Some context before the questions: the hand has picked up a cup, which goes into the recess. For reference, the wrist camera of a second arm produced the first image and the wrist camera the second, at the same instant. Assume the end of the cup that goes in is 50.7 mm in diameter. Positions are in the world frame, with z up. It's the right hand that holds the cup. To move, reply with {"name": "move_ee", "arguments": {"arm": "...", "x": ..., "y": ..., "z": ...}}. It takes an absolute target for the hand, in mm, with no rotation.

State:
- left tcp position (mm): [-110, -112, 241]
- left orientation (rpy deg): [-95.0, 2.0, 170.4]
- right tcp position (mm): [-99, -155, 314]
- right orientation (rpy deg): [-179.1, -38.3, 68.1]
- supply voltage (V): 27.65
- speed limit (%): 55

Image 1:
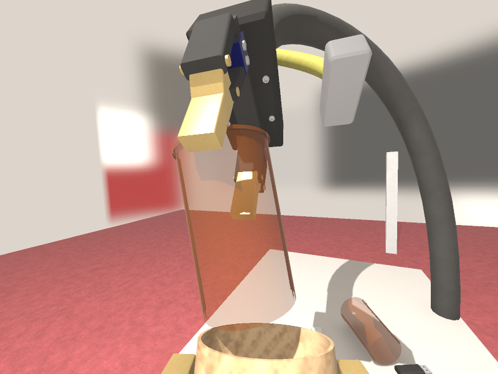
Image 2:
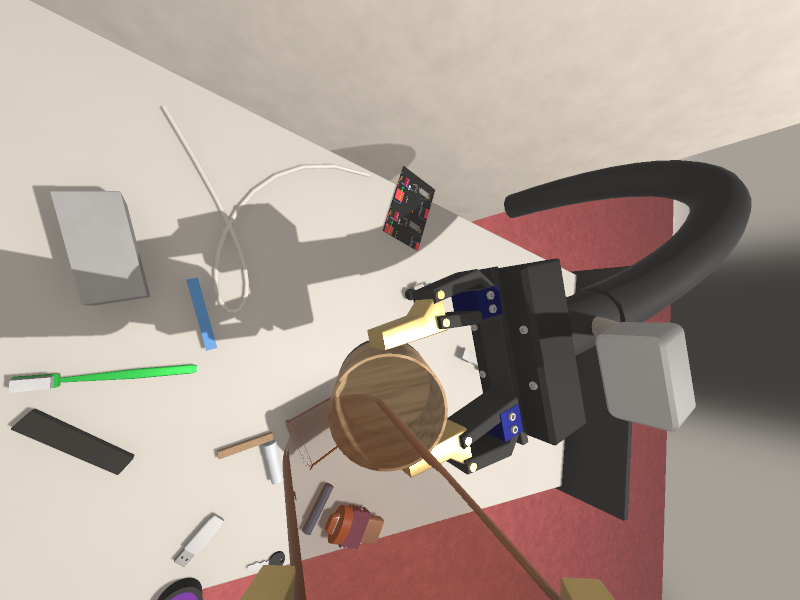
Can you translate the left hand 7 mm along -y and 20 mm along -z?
{"name": "move_ee", "arguments": {"arm": "left", "x": -110, "y": -119, "z": 221}}
